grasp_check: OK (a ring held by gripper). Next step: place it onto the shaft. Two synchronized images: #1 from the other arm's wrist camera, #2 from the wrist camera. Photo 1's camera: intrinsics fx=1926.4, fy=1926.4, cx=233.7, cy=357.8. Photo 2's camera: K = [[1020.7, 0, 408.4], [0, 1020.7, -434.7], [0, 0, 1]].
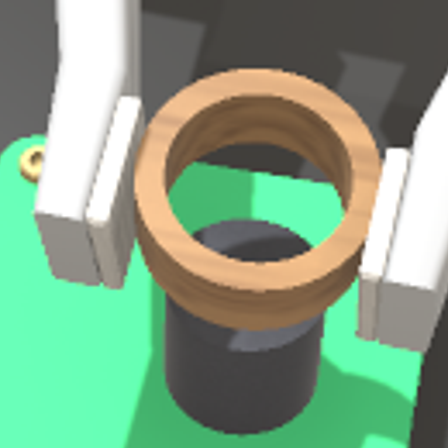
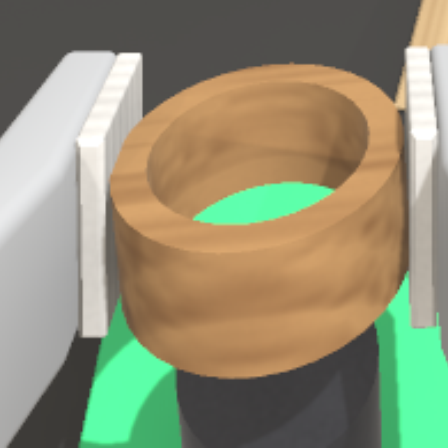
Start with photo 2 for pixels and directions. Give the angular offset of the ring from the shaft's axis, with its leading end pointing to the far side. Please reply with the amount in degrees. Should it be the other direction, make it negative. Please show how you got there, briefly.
Leading end at (268, 256)
10 mm back along its center line: (259, 149)
If it were straight, that would be at (263, 166)
The difference has a component of 18.8 px to the far side
At about 9.27 px/mm, that's 18.8 / 9.27 = 2.0 mm
Its top leans asin(2.0 / 10) = 12° that way, so its leading end points to the near side
Answer: -12
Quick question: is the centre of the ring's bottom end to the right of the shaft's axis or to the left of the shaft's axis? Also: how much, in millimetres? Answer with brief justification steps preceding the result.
Leading end at (268, 256), shaft at (278, 355)
Gap along the axis ≈ 11.4 mm
Pushed straight on, it lands at (275, 353)
Its miss has a component of 2.9 px left
Scale that way ≈ 11.14 px/mm
Offset = 2.9 / 11.14 = 0.3 mm
Answer: 0.3 mm left
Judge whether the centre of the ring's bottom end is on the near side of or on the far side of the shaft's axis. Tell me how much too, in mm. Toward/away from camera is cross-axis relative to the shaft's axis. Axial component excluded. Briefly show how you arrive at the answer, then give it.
Photo 2: leading end at (268, 256), shaft at (278, 355)
Photo 1: leading end at (253, 222), shaft at (247, 283)
Let g be the gap along the axis, d the offset away from photo 2's camera, and s the offset to the right in photo 2
s ≈ -0.3 mm
In photo 2 it looks 7.0 mm out along the axis: 0.61 g + 0.79 d = 7.0
In photo 1 it looks 6.6 mm out along the axis: 0.59 g - 0.81 d + 0.01 s = 6.6
Solving: g = 11.3 mm, d = 0.1 mm
Answer: 0.1 mm to the far side
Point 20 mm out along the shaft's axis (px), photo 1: (255, 169)
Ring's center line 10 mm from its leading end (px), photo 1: (258, 178)
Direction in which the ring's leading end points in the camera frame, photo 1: [-0.04, 0.38, 0.92]
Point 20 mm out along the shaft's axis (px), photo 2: (267, 180)
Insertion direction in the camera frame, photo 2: [0.01, 0.96, 0.27]
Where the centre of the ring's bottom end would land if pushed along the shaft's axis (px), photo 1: (249, 284)
